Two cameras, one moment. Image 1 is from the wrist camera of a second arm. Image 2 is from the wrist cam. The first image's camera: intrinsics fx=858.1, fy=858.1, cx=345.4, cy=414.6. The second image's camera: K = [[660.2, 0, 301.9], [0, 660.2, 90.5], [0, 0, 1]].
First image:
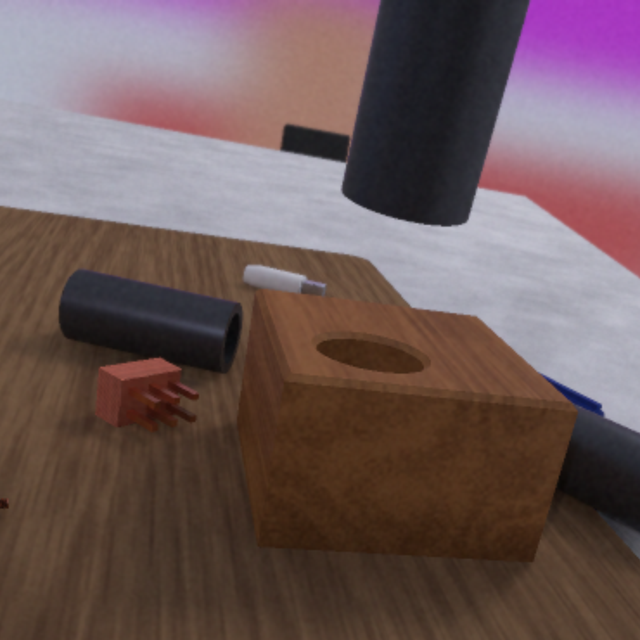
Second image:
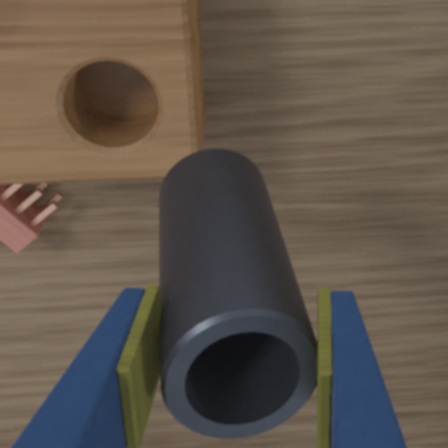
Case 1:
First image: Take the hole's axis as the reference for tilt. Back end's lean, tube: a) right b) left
a
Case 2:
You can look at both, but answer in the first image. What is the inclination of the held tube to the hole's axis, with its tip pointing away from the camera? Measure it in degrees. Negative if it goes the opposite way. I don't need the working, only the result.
7
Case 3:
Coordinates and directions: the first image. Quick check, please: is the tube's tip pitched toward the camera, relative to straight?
No
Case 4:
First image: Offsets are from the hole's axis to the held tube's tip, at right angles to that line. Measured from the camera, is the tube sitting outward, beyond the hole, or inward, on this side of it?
Inward
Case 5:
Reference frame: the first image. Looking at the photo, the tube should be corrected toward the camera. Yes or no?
No
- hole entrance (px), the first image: (371, 351)
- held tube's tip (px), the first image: (405, 203)
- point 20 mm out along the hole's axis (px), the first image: (384, 282)
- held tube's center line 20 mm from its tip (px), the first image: (427, 111)
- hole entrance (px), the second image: (110, 107)
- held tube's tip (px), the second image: (213, 197)
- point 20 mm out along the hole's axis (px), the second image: (97, 132)
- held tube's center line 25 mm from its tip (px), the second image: (222, 248)
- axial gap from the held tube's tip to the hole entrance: 46 mm
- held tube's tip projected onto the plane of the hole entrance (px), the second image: (219, 128)
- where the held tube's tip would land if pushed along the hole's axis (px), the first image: (366, 394)
